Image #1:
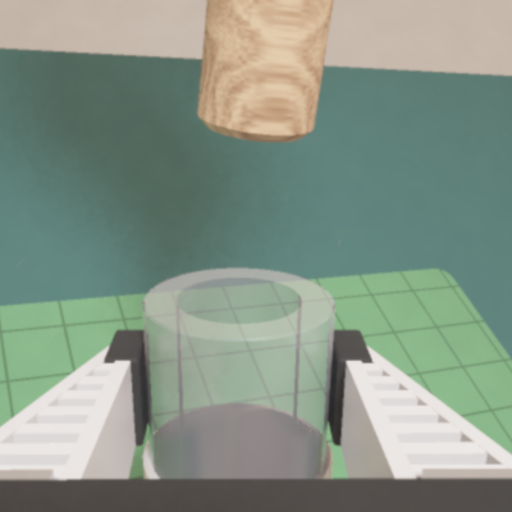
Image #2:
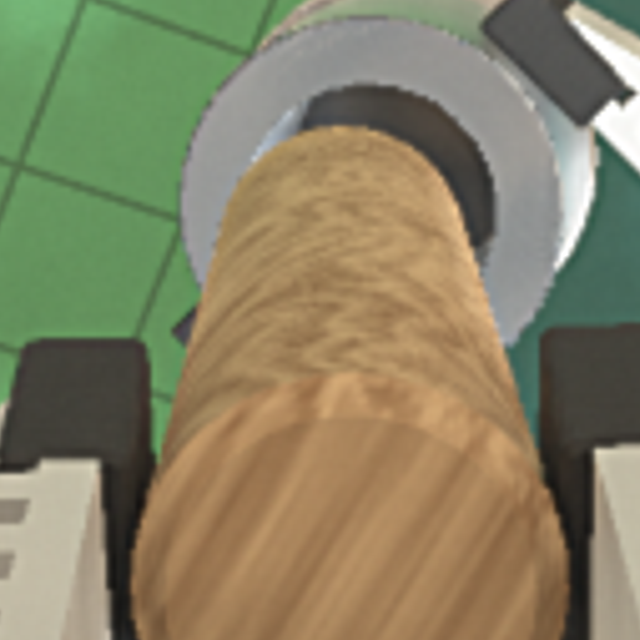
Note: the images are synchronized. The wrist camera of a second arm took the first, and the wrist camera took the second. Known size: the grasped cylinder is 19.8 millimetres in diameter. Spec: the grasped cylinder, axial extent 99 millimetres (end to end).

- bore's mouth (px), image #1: (239, 298)
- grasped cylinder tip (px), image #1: (254, 129)
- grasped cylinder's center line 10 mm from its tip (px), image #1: (262, 68)
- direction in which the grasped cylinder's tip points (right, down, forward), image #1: [-0.12, 0.88, 0.46]
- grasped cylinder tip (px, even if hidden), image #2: (341, 246)
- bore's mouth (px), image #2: (369, 210)
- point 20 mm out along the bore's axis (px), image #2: (341, 248)
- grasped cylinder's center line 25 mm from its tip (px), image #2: (342, 301)
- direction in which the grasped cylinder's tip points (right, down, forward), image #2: [-0.01, -0.17, 0.99]
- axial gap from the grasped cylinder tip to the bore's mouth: 31 mm
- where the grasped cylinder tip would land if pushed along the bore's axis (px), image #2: (384, 187)
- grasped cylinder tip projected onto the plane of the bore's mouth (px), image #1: (252, 297)
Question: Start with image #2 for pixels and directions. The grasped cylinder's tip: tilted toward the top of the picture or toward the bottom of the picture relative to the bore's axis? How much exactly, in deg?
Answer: down, 0.9°
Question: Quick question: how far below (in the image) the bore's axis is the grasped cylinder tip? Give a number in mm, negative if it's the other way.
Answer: -2
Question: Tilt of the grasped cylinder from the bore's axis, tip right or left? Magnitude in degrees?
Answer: left, 7.6°
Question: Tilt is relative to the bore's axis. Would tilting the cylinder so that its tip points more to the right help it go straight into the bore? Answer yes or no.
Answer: yes
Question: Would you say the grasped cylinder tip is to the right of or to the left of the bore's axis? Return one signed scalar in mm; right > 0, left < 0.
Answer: +1
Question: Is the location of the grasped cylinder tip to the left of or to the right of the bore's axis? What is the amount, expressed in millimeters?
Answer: right, 1 mm
